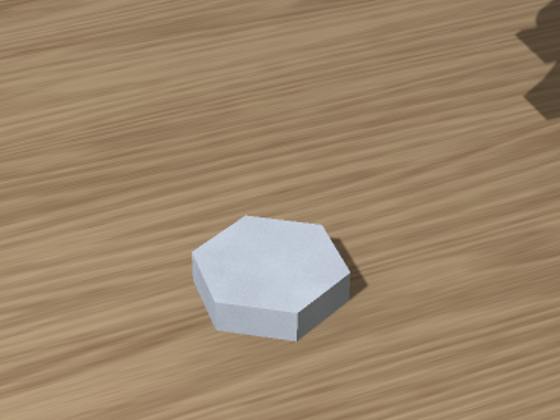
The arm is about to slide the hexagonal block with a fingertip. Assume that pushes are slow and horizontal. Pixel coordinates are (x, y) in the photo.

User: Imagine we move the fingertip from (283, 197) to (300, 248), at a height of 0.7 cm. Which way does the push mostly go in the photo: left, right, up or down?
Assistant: down

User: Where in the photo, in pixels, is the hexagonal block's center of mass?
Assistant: (270, 276)

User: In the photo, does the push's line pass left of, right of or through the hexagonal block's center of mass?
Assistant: Right of it

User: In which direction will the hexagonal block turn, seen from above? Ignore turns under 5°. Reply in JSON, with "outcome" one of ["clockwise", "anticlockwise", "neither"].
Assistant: {"outcome": "clockwise"}
